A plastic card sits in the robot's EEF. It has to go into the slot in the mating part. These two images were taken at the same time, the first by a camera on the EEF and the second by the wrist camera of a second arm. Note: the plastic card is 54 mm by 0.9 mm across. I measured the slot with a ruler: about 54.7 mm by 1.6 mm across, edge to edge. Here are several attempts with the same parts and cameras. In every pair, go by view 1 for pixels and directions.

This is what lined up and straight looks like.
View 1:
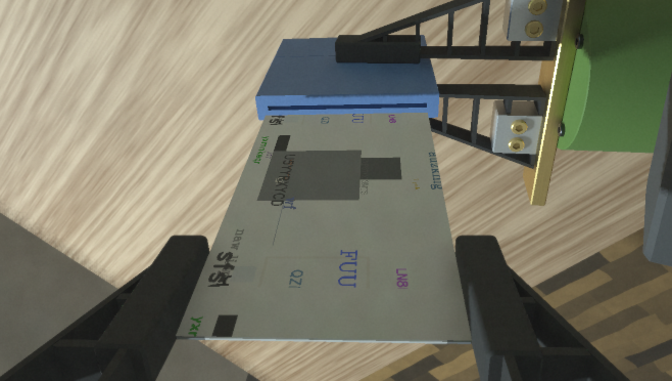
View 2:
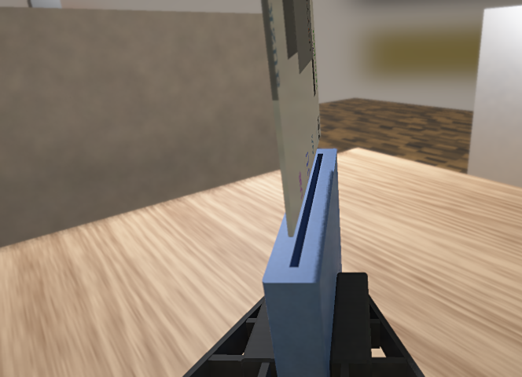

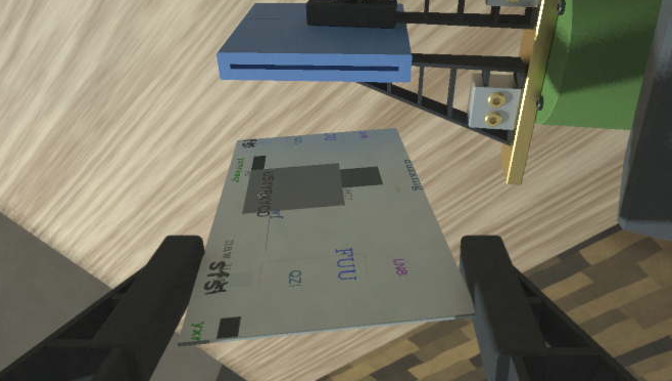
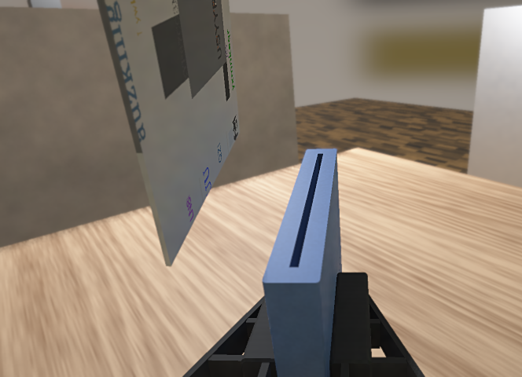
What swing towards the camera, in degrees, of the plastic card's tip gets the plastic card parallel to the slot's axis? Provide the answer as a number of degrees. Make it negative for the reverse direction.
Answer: 8
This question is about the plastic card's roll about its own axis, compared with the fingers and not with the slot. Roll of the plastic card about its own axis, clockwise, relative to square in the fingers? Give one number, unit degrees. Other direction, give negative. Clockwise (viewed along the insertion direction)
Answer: 0
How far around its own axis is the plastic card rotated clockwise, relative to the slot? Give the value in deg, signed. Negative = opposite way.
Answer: -2
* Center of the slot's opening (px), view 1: [313, 67]
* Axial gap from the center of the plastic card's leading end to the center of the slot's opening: 0.0039 m

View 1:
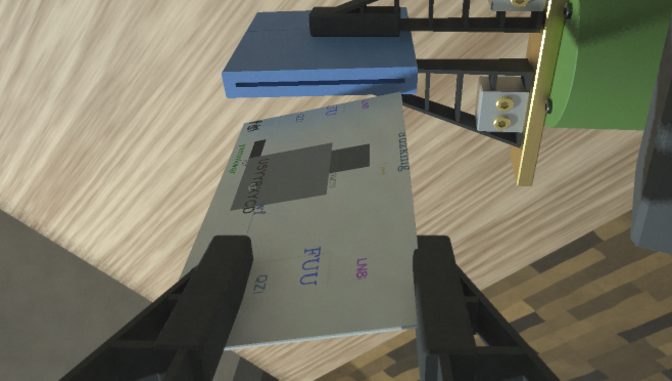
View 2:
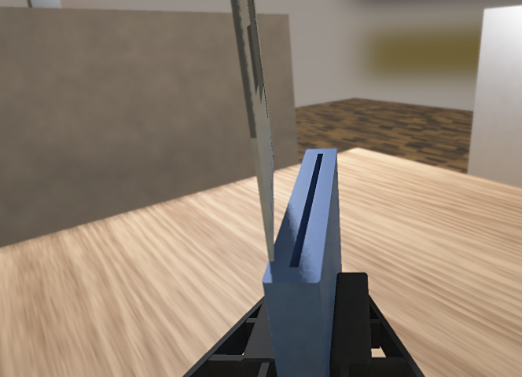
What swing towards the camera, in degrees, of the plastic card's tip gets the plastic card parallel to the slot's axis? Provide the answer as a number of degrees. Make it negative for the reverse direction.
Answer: 0
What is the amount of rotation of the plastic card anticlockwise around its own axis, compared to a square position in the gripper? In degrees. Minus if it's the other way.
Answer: 11
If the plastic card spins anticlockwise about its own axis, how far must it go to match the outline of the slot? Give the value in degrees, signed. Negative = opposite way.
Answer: -11
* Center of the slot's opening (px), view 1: [319, 82]
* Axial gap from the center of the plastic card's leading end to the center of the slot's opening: 0.0002 m

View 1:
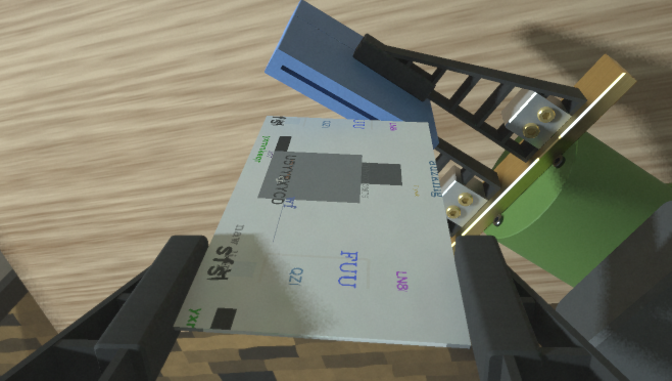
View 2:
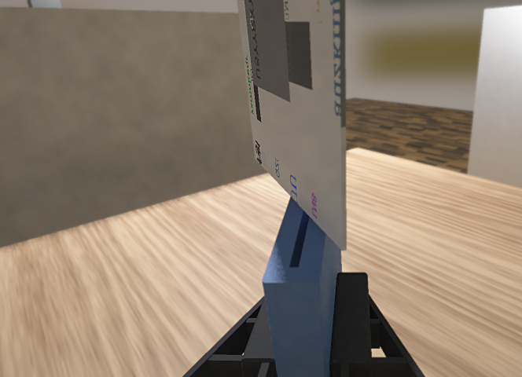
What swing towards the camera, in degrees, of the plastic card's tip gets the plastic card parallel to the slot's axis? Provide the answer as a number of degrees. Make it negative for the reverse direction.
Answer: 2
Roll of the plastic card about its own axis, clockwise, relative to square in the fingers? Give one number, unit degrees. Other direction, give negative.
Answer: 4
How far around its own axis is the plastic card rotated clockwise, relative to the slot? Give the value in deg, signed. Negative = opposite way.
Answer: -30
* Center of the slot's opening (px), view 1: [354, 108]
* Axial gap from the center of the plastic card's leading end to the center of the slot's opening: 0.0003 m
